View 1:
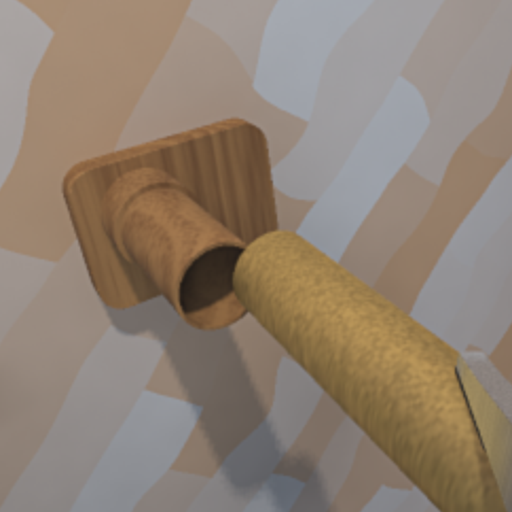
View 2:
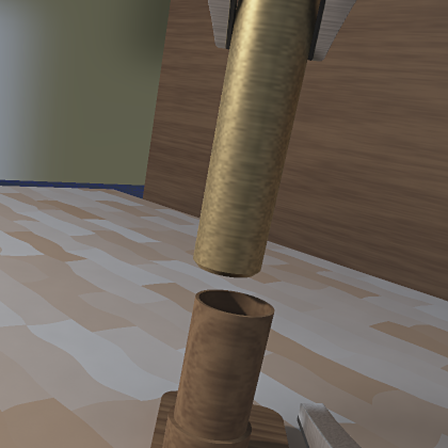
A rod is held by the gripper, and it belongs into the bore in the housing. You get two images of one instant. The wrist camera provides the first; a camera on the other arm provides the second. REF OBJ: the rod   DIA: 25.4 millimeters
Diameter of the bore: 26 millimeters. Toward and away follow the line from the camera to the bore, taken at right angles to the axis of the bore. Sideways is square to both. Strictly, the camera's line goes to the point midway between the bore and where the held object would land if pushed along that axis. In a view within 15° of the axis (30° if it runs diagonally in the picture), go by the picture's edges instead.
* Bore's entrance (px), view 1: [220, 287]
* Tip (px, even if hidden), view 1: [270, 269]
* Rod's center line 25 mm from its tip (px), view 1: [317, 310]
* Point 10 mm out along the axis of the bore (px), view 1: [236, 302]
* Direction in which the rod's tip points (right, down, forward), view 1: [-0.49, -0.41, 0.76]
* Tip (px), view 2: [225, 268]
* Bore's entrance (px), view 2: [234, 302]
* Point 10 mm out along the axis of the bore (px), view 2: [240, 275]
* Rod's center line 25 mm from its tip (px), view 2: [239, 201]
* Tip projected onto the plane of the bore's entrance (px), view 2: [221, 290]
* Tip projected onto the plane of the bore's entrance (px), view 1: [256, 257]
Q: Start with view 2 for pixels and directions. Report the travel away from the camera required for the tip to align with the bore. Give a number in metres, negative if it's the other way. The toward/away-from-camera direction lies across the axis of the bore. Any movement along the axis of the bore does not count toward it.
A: -0.0122
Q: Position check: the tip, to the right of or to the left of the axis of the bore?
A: Left
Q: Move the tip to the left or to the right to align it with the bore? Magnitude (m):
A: 0.0056 m right
